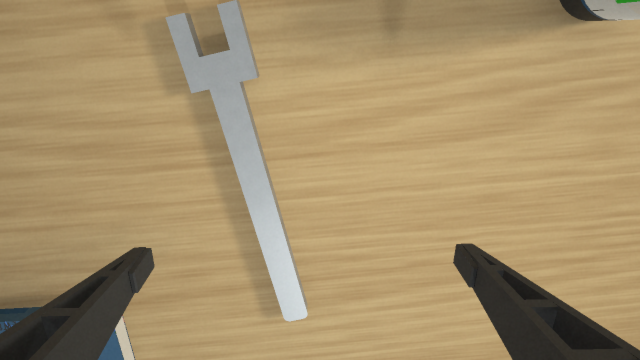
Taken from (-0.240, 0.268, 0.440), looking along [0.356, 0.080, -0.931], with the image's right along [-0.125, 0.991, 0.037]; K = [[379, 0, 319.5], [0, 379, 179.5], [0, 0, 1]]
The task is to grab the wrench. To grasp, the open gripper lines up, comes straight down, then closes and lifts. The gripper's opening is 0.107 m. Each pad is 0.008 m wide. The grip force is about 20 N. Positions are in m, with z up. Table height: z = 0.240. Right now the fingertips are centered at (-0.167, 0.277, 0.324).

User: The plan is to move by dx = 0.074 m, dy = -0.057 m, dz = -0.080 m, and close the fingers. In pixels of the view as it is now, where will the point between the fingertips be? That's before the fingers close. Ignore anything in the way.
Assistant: (199, 279)

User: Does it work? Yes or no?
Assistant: No
